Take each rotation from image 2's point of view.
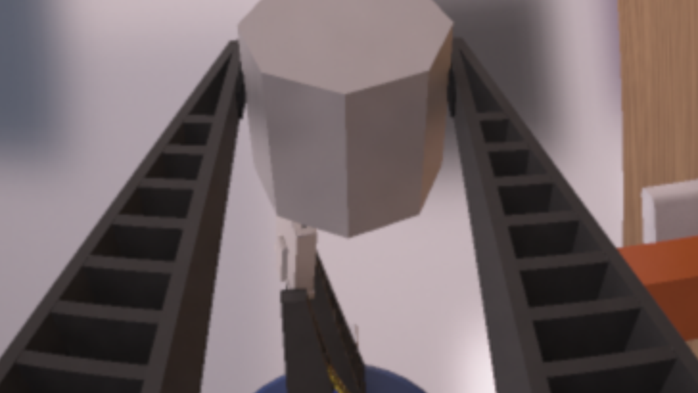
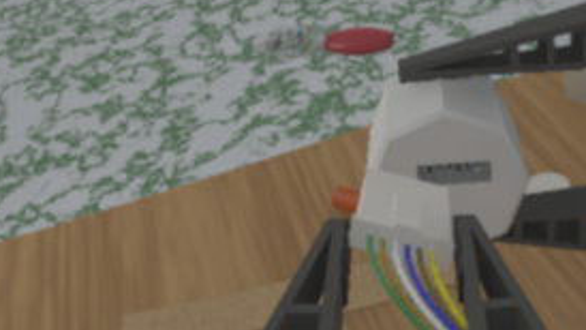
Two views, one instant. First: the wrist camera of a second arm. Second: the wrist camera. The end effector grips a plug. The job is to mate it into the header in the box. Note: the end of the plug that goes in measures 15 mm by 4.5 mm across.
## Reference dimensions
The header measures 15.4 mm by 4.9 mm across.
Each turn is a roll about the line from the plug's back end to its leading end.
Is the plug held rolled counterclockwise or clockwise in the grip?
Clockwise
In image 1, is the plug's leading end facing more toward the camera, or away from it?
Toward
